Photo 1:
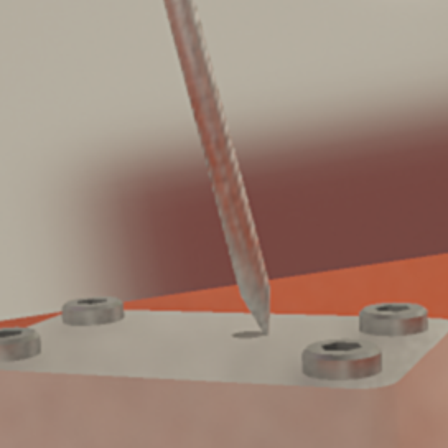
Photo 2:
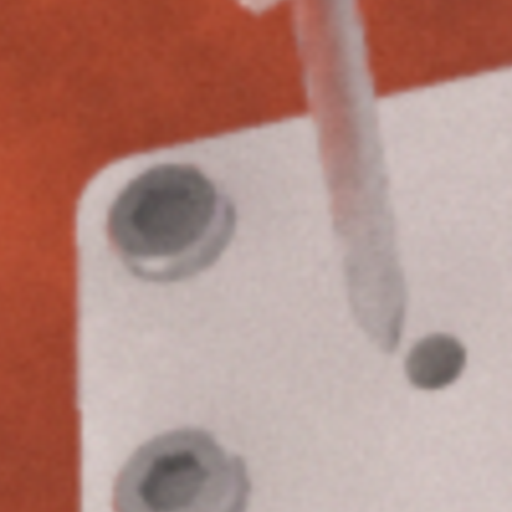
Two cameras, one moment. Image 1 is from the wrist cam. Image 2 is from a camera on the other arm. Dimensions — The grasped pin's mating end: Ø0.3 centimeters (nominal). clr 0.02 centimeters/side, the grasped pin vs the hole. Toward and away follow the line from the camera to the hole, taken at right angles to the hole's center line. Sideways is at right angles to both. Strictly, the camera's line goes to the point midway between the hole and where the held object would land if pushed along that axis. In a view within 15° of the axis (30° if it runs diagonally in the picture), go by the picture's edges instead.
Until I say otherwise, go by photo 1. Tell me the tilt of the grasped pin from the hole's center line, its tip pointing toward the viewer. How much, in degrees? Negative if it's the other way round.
0
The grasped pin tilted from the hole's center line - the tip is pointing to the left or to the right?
right
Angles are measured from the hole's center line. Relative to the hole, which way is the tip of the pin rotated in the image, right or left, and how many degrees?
Right, 11 degrees
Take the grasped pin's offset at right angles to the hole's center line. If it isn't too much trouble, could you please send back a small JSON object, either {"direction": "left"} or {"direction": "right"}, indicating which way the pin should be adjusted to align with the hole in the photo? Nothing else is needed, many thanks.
{"direction": "left"}
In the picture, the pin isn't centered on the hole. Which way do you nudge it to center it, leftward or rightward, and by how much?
Leftward, 1.8 mm
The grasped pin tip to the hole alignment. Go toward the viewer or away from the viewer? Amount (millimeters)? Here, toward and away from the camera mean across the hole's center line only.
away, 1.7 mm
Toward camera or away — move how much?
1.7 mm away from the camera.
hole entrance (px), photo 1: (248, 334)
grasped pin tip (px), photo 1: (267, 335)
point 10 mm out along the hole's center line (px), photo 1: (242, 234)
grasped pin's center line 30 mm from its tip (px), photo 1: (188, 37)
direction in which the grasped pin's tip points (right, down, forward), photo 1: [0.25, 0.97, 0.05]
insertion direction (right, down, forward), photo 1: [0.06, 1.00, 0.06]
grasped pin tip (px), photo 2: (389, 355)
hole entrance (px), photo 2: (435, 361)
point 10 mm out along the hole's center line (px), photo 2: (380, 270)
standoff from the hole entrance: 0.2 mm
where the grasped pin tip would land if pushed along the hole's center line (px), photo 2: (390, 357)
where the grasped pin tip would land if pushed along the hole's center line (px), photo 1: (267, 337)
